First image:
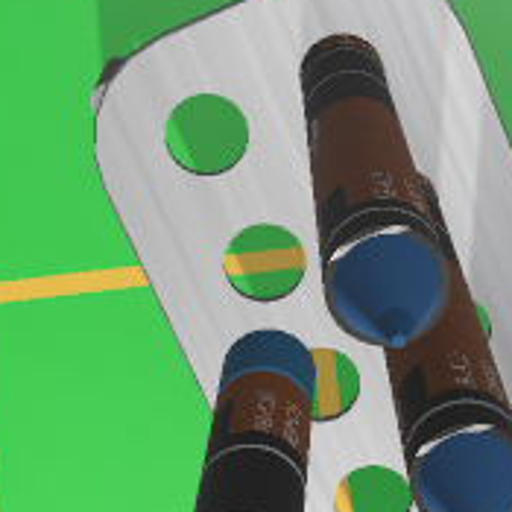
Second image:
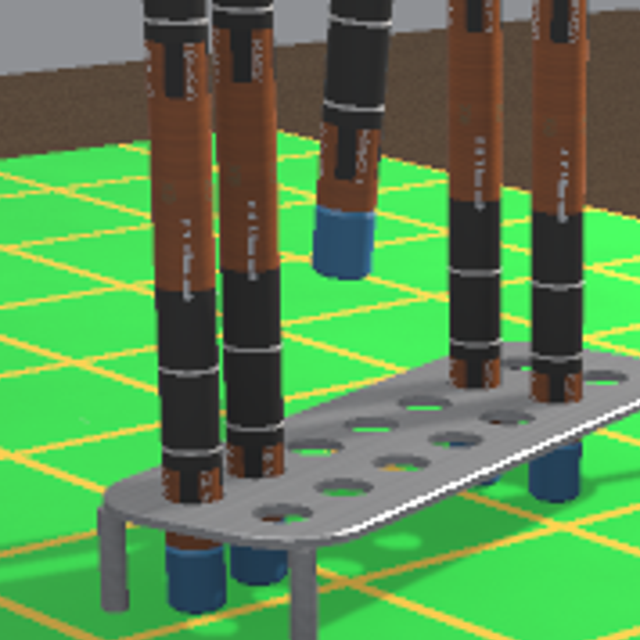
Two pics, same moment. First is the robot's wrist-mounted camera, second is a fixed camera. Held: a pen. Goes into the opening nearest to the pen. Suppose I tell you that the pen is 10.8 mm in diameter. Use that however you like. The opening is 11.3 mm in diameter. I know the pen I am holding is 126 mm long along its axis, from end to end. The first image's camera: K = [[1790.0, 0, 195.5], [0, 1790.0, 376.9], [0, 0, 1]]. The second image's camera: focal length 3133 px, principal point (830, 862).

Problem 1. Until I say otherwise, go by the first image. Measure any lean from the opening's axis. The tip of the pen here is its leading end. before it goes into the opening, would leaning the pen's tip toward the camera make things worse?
yes

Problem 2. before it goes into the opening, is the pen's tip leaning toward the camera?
yes

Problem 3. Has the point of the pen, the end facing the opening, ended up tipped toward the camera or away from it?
Toward the camera

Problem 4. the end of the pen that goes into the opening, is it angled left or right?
right
